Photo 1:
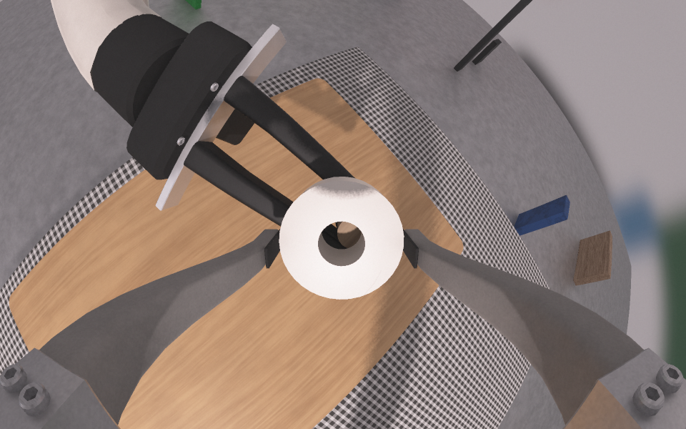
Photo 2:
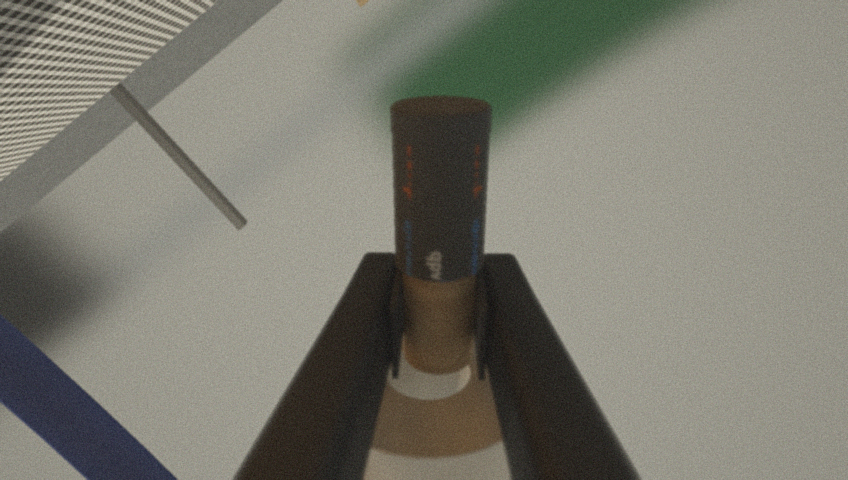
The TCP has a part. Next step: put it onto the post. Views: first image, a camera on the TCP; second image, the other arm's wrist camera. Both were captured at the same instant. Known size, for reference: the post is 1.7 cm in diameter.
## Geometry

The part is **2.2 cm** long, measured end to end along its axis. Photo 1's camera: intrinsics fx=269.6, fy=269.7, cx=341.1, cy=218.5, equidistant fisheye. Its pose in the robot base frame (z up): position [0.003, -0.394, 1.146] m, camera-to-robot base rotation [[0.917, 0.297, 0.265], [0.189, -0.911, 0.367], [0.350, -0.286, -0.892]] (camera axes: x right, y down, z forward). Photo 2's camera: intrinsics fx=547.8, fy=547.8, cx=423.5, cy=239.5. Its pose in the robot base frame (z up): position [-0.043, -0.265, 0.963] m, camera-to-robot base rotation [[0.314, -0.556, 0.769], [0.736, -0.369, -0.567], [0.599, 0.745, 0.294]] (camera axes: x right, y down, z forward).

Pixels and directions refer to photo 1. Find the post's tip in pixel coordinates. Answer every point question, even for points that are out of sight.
[354, 233]
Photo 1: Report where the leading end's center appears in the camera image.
[341, 230]
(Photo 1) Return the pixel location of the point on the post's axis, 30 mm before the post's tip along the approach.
[357, 255]
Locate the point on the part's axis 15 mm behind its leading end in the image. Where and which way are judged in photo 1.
[341, 239]
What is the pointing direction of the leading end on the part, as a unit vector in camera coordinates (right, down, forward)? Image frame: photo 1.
[0.00, -0.23, 0.97]
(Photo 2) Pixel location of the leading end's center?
[428, 371]
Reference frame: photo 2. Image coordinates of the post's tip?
[438, 353]
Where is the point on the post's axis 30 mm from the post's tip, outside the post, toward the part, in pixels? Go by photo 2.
[437, 444]
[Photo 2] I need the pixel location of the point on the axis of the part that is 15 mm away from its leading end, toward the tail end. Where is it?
[428, 419]
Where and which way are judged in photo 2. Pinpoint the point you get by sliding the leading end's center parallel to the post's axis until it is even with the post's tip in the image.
[428, 368]
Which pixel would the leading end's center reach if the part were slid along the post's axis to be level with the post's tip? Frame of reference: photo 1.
[341, 229]
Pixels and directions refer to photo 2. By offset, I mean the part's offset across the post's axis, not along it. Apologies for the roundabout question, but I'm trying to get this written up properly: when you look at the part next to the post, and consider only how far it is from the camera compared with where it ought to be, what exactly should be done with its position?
Move it farther from the camera
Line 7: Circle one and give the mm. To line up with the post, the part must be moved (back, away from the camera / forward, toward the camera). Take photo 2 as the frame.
Back, away from the camera, 6.1 mm
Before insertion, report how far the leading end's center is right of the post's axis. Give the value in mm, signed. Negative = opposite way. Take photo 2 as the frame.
-2.4
